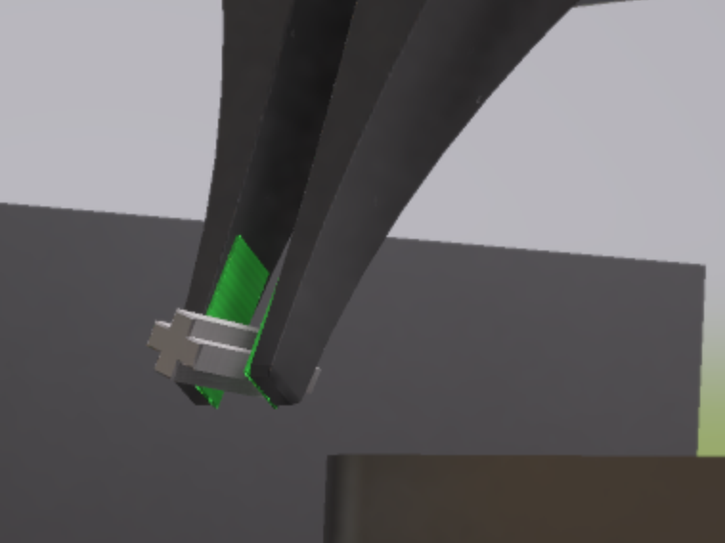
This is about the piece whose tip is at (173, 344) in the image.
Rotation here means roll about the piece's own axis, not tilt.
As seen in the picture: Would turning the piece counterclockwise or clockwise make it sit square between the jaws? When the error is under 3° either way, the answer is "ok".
counterclockwise
